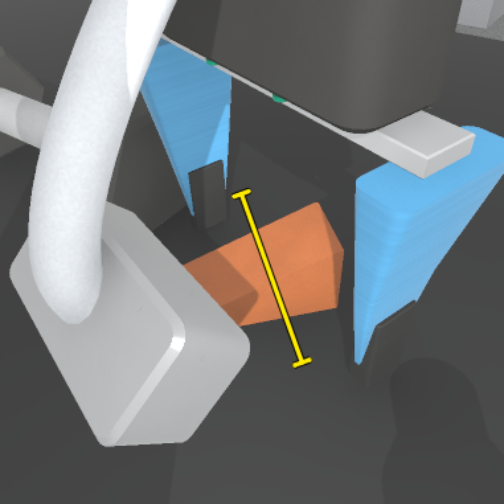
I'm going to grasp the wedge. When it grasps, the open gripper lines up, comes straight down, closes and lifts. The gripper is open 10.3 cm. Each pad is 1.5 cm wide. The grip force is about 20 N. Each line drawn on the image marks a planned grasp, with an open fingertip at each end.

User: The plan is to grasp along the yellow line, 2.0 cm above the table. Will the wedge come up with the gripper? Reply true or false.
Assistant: true
